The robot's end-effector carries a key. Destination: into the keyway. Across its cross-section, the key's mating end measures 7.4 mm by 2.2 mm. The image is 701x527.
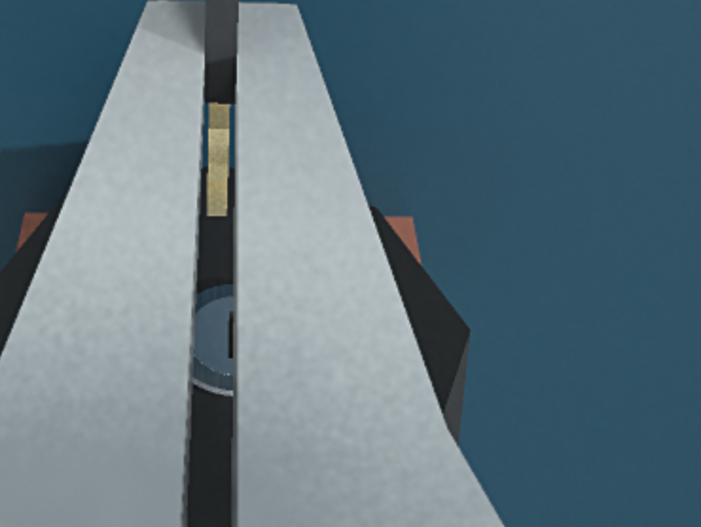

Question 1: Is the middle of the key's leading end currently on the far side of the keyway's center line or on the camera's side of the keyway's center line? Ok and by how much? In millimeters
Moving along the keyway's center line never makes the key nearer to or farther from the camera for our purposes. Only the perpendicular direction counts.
Camera's side, 5 mm
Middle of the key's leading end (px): (217, 209)
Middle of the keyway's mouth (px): (239, 334)
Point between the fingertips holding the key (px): (221, 17)
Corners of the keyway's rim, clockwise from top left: (228, 311), (249, 311), (250, 358), (228, 358)
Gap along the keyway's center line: 24 mm
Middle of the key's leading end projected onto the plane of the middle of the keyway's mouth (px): (216, 366)
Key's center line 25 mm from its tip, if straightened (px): (217, 24)
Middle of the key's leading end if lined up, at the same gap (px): (241, 181)
